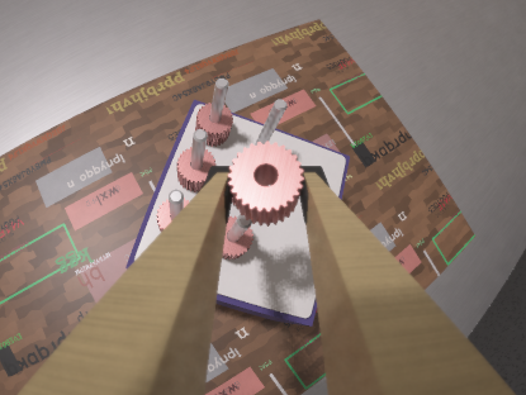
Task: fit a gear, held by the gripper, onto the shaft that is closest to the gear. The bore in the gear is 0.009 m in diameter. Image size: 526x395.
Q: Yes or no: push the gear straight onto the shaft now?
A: No. Tilt the gear's top 13° to the right, pivoting on its lower end. Move the gear 0.8 mm to the left. Then push it straight on.

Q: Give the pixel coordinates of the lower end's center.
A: (266, 194)

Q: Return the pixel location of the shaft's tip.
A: (245, 220)

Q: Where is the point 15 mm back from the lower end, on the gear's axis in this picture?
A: (266, 182)

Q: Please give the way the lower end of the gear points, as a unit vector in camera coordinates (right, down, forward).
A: [0.00, 0.37, 0.93]

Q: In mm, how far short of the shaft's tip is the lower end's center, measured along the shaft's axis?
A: 47.3 mm

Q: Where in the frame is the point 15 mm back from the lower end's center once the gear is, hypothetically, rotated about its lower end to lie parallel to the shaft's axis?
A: (274, 183)

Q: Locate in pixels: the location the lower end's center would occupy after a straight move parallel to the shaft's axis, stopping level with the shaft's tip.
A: (246, 220)

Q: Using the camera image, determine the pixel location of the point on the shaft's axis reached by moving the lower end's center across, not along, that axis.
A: (264, 194)
